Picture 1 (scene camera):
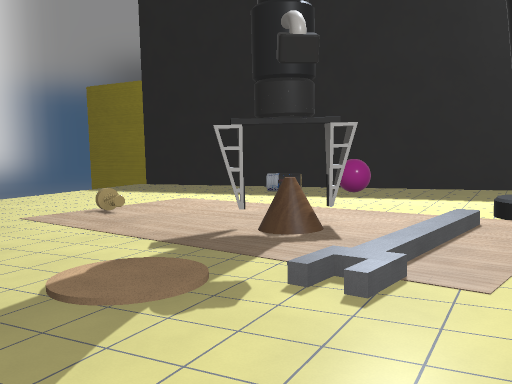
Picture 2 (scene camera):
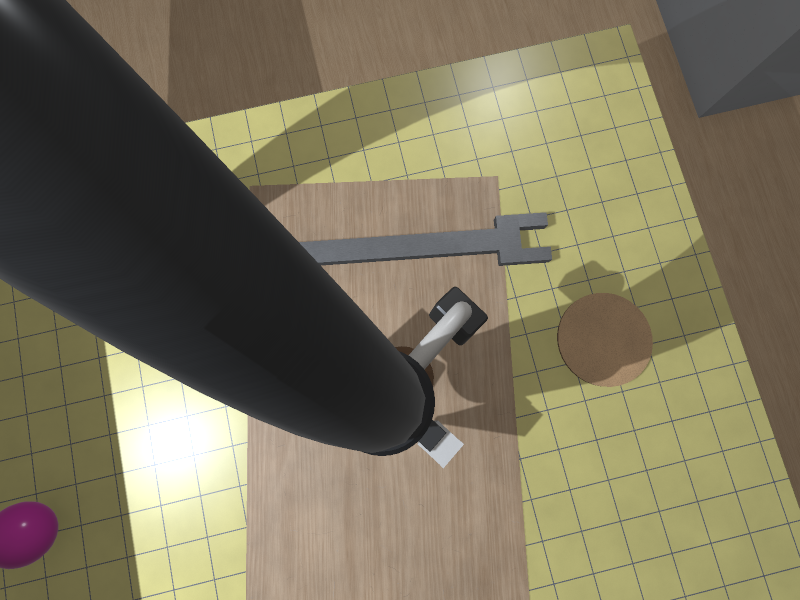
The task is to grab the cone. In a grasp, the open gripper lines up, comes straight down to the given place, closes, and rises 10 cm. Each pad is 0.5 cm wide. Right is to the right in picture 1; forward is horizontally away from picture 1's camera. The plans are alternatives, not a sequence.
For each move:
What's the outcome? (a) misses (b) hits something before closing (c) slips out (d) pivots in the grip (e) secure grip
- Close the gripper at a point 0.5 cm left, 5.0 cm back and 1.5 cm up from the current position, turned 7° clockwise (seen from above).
a
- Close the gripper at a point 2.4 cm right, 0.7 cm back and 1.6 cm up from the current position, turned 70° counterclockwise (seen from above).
a
